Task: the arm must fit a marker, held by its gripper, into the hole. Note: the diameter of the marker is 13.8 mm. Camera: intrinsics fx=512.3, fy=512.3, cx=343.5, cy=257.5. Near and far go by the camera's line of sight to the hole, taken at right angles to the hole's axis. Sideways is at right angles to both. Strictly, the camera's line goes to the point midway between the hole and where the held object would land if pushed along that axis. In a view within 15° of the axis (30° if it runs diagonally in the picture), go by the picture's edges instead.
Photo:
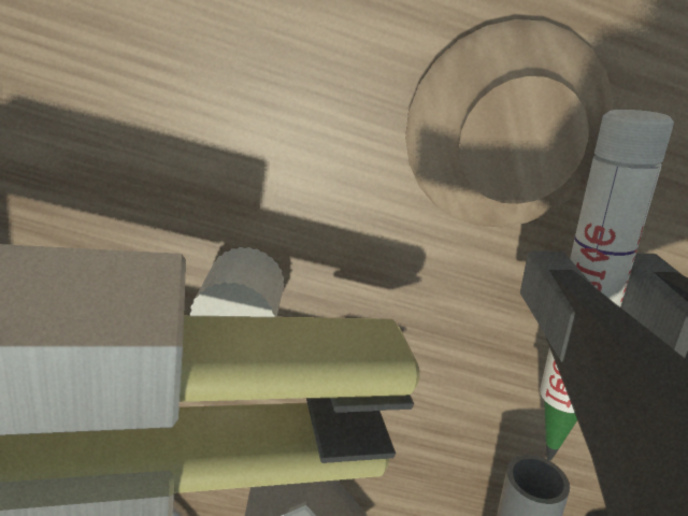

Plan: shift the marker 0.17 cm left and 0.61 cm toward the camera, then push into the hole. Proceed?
Yes. It's already straight, so go ahead.
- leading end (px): [549, 459]
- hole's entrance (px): [537, 478]
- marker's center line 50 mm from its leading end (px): [585, 319]
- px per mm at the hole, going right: 3.7
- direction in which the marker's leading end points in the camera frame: [-0.01, 0.90, 0.44]
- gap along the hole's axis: 0.30 cm
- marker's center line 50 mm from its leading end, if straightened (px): [586, 319]
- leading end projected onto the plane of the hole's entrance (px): [547, 466]
